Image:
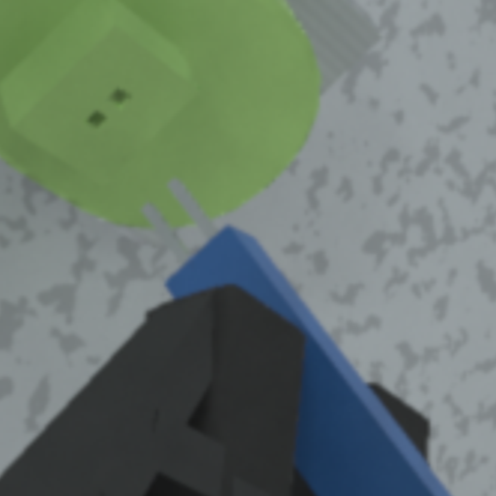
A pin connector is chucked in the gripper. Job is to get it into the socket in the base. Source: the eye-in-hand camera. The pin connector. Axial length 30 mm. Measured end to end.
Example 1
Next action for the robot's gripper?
Tilt the pin connector's back end 12.3° to the left and 19.6° toward the viewer, pivoting on its tip. Turn it 2.6° anticlockwise, as seen from its back end. Shift the pin connector 1.1 mm to the left and 1.8 mm away from the viewer. Then push it straight in.
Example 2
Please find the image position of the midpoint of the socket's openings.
(108, 109)
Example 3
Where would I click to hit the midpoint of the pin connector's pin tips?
(160, 195)
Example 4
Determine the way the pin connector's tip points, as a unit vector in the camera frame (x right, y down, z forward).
[-0.61, -0.75, 0.25]
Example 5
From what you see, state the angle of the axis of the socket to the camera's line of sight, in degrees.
34.3°
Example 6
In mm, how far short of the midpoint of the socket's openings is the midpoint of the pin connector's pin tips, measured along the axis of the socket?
14.1 mm
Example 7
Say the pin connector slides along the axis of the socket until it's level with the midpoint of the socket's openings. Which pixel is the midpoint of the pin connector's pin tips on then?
(114, 85)
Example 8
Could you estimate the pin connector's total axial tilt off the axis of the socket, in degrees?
23.0°
